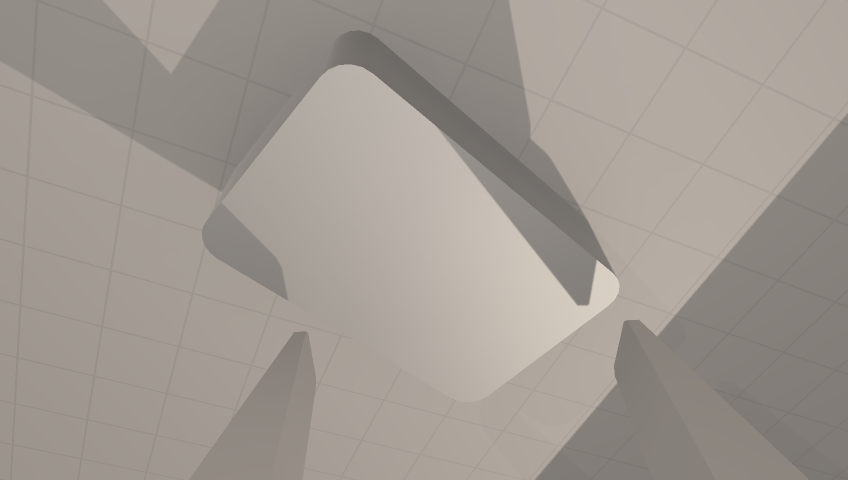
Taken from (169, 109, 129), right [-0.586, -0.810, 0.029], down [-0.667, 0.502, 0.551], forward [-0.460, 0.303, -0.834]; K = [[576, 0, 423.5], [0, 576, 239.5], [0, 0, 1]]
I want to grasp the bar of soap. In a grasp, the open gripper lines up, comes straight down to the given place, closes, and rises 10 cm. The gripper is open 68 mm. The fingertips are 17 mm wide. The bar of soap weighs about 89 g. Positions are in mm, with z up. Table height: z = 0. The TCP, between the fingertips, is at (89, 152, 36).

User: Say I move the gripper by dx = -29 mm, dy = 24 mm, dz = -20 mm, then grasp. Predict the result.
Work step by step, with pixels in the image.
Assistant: Open fingertips: (327, 398) and (564, 389)
Their height above the table: 16 mm
Way in: clear.
The fingers overlap it by 9 mm from their tips.
They only catch its edge, so the first finger pushes it aside.
Answer: A finger catches its edge, and pushes it aside.

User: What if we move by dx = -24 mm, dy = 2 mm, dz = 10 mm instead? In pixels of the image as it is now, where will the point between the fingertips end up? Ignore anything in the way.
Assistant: (522, 447)

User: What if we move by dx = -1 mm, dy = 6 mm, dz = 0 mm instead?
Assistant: (445, 361)
